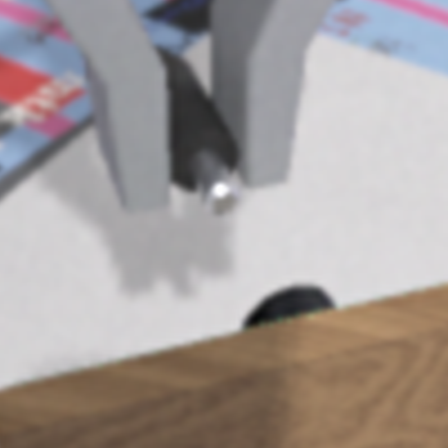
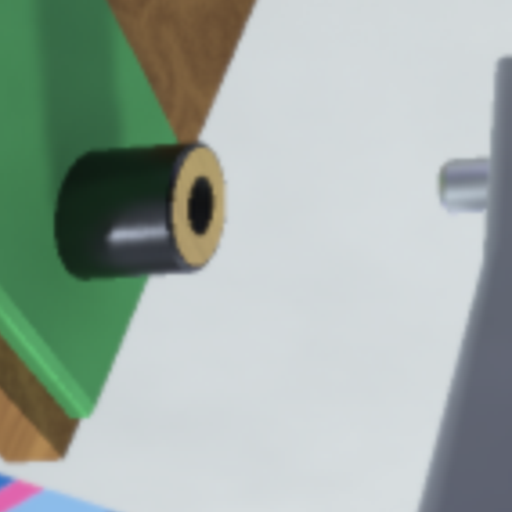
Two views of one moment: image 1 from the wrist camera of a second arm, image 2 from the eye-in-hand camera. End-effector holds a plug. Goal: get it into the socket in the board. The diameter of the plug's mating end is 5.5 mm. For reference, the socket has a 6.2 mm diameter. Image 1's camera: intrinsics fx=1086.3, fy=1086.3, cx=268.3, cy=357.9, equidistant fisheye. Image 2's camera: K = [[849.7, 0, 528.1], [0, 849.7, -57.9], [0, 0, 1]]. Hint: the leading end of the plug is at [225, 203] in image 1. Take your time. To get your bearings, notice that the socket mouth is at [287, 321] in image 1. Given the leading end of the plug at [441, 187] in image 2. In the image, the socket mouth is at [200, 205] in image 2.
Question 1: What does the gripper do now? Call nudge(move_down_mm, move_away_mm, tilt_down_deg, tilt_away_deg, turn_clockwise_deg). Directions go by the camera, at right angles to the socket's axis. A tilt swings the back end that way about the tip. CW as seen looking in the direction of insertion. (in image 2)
nudge(0.0, 0.0, 0, 0, 0)
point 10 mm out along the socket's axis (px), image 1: [261, 272]
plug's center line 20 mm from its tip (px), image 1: [186, 130]
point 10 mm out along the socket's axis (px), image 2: [291, 198]
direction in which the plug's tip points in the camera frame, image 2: [-0.99, 0.09, 0.06]
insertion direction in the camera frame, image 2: [-0.99, 0.09, 0.06]
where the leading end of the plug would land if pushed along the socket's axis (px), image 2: [200, 205]
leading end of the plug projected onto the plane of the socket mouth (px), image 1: [287, 321]
